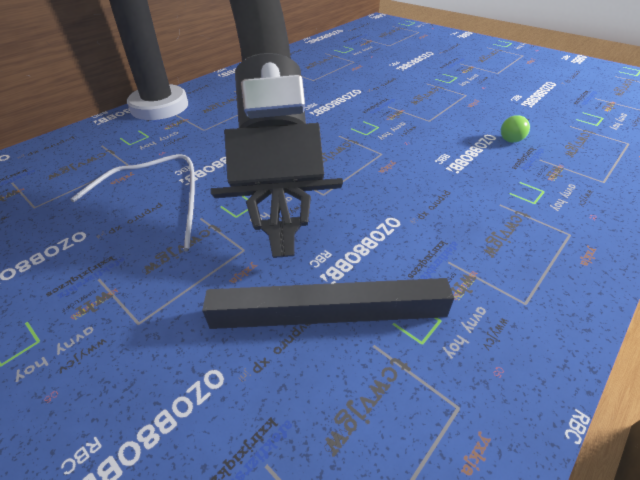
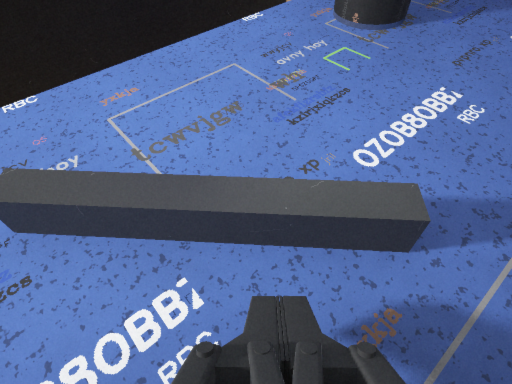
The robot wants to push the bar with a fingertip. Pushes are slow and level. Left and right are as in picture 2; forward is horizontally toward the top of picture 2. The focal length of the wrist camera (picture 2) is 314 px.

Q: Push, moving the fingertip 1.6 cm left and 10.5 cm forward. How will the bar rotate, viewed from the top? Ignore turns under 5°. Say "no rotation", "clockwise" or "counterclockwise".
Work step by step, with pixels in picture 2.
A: The push goes from (278, 314) to (243, 131).
In picture 2, it goes mostly up.
The center of mass is at (203, 209). Projected to the push's height, it's at (201, 201).
The push's line passes right of the center of mass.
Pushing up, right of the center of mass, turns it counterclockwise.
Answer: counterclockwise
